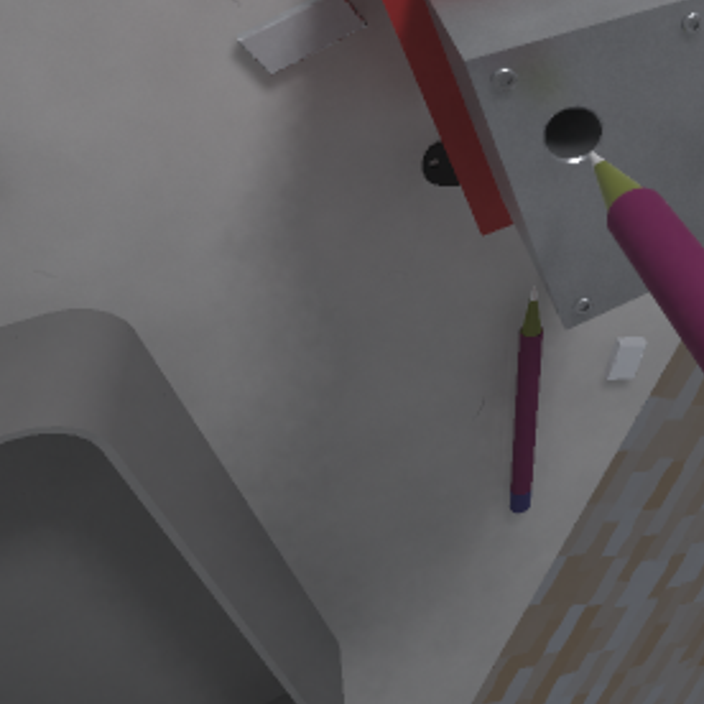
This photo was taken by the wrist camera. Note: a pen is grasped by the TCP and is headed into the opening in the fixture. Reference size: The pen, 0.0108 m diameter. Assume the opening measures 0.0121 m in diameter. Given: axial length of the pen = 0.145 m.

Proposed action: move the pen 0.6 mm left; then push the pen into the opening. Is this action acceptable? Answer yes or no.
Yes. It's already straight, so go ahead.
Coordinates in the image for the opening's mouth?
[574, 134]
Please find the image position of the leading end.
[592, 154]
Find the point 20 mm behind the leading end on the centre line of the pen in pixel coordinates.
[626, 200]
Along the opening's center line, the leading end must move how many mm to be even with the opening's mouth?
10.1 mm
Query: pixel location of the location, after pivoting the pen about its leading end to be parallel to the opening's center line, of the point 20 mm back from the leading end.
[626, 201]
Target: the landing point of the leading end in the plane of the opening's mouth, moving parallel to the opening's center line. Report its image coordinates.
[577, 134]
